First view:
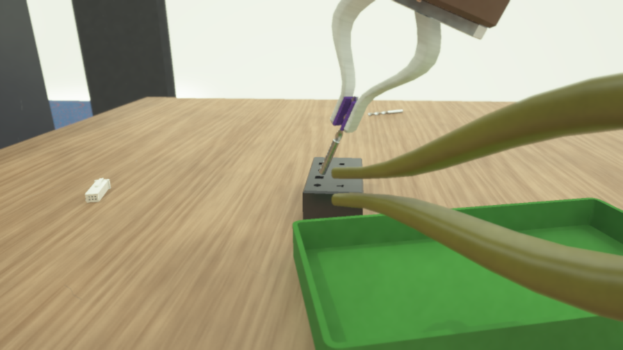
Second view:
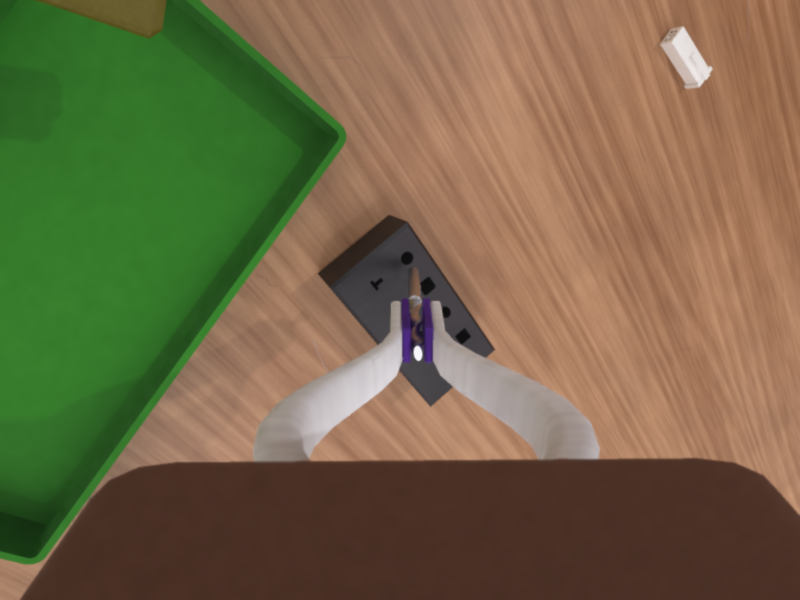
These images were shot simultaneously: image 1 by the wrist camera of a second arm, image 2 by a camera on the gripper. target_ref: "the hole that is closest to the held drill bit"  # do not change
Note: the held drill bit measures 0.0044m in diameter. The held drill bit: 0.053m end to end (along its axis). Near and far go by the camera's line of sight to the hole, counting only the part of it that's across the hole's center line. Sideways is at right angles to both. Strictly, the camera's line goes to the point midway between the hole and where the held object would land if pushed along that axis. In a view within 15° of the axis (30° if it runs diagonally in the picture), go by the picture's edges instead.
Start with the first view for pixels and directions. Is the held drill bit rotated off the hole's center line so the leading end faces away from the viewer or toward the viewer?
Away
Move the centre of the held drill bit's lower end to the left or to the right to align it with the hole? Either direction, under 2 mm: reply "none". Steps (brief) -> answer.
Leading end at (321, 173), hole at (317, 185)
Gap along the axis ≈ 6.8 mm
Pushed straight in, it lands at (321, 183)
Its miss has a component of 4.4 px to the right
Scale that way ≈ 1.62 px/mm
Offset = 4.4 / 1.62 = 2.7 mm
Final answer: Left
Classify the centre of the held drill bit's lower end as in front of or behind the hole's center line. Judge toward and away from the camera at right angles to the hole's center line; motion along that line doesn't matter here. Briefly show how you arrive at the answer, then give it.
The first view: leading end at (321, 173), hole at (317, 185)
The second view: leading end at (412, 272), hole at (407, 258)
Let g be the gap along the axis, d the offset away from the first view's camera, and s the offset to the right in the first view
s ≈ 2.7 mm
In the first view it looks 7.2 mm out along the axis: 0.93 g + 0.37 d = 7.2
In the second view it looks 4.1 mm out along the axis: 0.43 g + 0.86 d - 0.28 s = 4.1
Solving: g = 6.9 mm, d = 2.2 mm
Final answer: Behind
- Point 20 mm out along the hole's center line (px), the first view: (317, 154)
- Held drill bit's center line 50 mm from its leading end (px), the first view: (354, 100)
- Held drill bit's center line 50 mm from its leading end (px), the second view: (417, 347)
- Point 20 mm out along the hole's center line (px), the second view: (430, 271)
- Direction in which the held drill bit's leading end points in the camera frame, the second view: [0.00, -0.45, 0.90]
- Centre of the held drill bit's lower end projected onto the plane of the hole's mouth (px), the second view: (405, 267)
